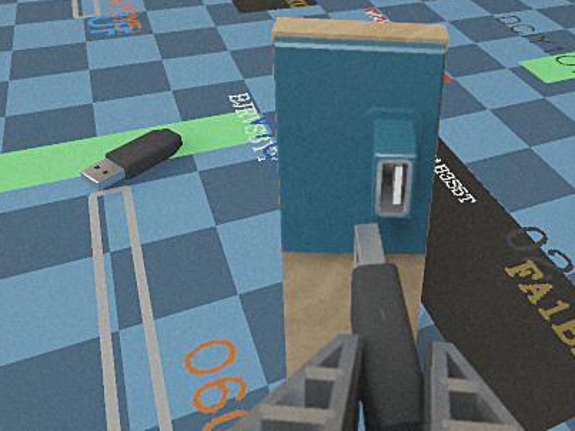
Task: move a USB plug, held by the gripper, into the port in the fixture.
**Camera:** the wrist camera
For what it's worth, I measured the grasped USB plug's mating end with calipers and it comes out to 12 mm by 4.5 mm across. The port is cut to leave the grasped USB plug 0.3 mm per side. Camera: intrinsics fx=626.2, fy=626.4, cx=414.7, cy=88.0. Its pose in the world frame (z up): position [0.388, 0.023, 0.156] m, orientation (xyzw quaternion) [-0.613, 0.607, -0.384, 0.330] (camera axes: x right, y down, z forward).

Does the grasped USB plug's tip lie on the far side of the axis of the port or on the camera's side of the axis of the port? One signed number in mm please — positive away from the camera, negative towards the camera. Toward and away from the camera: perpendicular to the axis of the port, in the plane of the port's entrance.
9.1
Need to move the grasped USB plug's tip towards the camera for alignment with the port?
yes
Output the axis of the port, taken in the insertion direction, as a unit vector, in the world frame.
[1.00, 0.02, 0.00]
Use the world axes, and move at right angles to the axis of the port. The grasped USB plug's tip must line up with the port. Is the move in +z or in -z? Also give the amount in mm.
+z, 9.4 mm
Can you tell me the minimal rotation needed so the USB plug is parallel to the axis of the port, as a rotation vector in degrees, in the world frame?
[0, -1, -8]
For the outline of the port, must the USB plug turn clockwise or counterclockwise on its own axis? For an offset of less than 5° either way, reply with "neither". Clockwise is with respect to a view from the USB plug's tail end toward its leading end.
neither
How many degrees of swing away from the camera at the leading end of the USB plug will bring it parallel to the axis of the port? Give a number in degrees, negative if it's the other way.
-0.6
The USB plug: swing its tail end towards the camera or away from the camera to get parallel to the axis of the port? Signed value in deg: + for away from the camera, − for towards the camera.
0.6
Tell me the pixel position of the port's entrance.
[393, 188]
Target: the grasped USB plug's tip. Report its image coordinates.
[365, 246]
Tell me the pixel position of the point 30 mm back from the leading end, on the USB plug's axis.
[388, 378]
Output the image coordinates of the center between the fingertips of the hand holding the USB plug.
[392, 381]
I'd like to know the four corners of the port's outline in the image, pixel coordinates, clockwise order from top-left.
[382, 162], [408, 163], [404, 212], [379, 212]
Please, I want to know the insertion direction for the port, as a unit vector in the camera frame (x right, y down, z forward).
[-0.05, -0.49, 0.87]
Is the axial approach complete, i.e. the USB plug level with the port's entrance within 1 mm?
no
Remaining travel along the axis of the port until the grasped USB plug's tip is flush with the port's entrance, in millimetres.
6.8 mm
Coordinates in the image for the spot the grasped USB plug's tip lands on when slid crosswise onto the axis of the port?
[394, 210]
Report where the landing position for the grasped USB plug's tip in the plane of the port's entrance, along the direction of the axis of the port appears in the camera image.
[365, 223]
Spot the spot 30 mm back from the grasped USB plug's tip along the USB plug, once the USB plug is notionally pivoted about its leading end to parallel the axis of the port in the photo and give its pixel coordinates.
[360, 381]
